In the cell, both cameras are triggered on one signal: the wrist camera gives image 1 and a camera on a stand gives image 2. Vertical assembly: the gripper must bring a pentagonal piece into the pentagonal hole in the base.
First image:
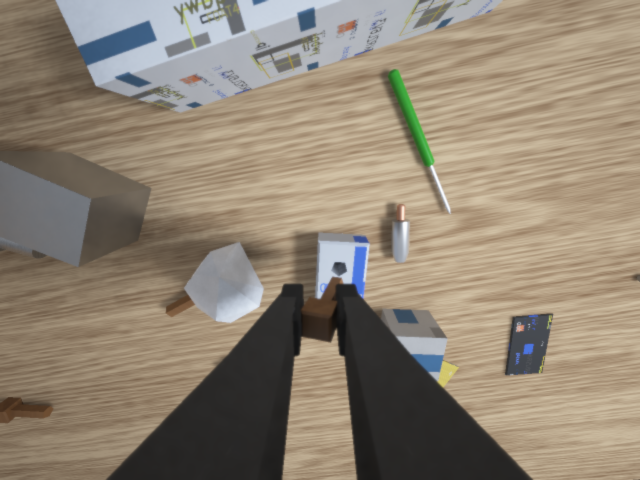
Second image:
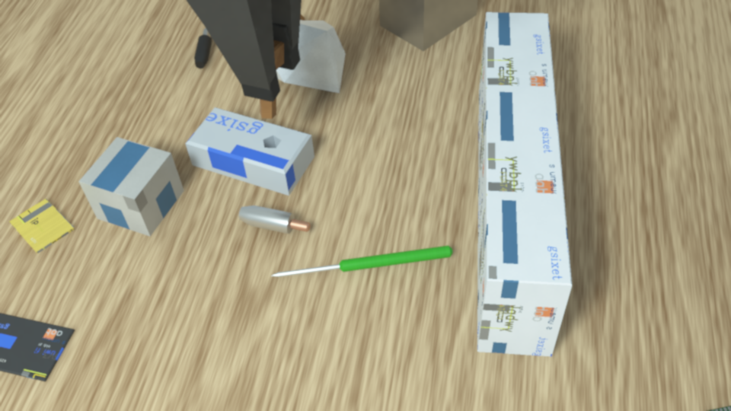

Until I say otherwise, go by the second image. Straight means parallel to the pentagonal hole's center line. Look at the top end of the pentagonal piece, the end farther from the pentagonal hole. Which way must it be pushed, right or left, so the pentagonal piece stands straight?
Left
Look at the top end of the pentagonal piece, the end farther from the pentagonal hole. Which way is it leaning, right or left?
Right
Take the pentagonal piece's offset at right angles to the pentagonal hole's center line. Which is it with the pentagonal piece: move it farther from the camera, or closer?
Move it closer to the camera, 2.5 mm.
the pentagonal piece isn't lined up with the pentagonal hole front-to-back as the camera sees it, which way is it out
back, away from the camera
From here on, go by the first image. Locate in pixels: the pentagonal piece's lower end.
(336, 283)
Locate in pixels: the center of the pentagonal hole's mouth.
(339, 268)
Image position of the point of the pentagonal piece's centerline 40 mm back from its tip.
(317, 322)
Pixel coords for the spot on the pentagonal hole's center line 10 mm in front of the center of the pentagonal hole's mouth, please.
(340, 275)
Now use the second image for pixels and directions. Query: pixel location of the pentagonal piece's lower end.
(267, 115)
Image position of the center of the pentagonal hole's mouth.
(271, 142)
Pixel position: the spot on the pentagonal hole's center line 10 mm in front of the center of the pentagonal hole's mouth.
(269, 130)
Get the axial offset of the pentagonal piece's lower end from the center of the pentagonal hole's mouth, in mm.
19.3 mm
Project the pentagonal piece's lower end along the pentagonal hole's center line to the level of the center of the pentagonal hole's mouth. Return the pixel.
(272, 138)
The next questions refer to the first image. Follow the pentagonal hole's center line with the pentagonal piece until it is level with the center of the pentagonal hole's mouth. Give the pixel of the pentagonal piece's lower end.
(335, 269)
